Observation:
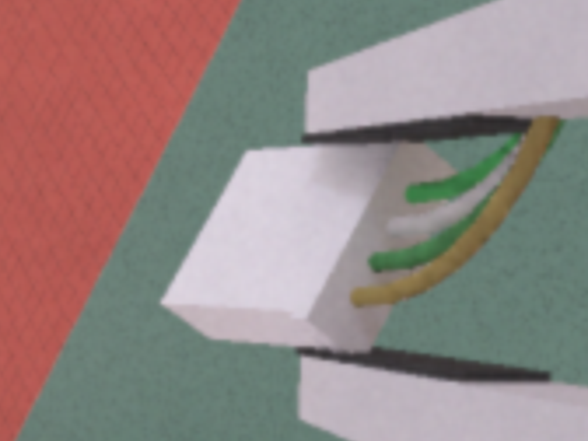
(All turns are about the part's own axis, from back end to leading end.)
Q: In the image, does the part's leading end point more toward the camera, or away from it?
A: Away
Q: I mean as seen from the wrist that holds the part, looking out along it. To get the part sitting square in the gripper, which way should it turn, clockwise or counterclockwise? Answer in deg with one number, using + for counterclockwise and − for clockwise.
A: 31.9
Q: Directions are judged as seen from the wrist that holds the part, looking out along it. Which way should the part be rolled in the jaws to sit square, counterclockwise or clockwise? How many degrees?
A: Counterclockwise, 31.9°
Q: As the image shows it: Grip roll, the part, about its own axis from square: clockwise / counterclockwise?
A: Clockwise
